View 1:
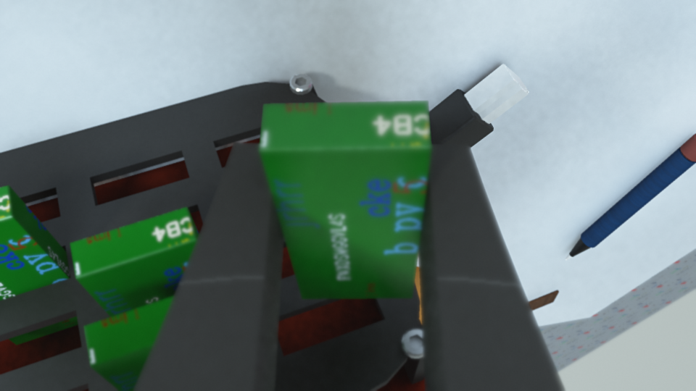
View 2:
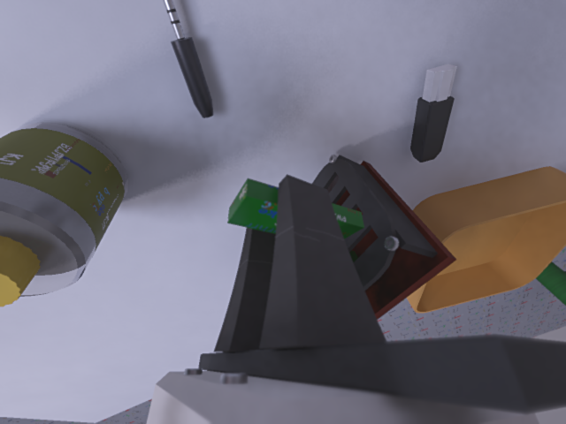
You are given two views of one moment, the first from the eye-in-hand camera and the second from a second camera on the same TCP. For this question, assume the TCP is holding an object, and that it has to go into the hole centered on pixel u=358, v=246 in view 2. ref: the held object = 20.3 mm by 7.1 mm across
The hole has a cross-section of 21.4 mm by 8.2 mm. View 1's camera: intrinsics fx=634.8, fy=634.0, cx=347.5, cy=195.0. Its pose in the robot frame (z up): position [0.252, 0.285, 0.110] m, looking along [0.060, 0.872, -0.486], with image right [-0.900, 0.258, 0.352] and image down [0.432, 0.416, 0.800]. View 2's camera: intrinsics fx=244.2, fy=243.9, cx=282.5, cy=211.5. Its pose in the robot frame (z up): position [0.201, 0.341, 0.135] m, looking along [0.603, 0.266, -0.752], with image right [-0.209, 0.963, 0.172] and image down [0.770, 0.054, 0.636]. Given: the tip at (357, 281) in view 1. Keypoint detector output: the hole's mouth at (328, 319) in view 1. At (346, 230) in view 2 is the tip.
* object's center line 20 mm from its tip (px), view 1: (353, 233)
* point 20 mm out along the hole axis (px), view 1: (325, 278)
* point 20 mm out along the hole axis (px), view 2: (324, 237)
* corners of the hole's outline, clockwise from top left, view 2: (370, 224), (378, 237), (348, 268), (342, 254)
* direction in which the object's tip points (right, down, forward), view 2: [0.89, 0.23, 0.40]
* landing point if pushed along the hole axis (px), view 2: (366, 236)
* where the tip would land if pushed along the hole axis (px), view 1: (356, 305)
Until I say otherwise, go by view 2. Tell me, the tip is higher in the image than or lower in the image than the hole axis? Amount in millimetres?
higher, 5.6 mm
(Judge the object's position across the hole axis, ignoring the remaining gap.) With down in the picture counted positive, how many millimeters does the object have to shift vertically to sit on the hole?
5.6 mm
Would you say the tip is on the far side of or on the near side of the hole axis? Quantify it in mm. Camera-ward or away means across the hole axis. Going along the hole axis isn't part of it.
near side, 3.1 mm
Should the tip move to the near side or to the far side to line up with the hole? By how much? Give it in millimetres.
far side, 3.1 mm
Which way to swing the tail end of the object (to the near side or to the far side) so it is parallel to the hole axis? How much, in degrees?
near side, 1.4°
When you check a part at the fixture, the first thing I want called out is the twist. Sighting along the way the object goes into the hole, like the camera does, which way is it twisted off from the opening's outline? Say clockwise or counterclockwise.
clockwise
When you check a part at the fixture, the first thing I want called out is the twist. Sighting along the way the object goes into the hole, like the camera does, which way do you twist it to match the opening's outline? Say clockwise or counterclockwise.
counterclockwise
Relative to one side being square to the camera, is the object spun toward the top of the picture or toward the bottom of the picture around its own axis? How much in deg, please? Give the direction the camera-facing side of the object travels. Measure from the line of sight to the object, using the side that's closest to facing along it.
up, 33.5°
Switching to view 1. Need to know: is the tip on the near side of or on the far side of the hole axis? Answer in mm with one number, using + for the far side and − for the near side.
+2.8
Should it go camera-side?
Yes.
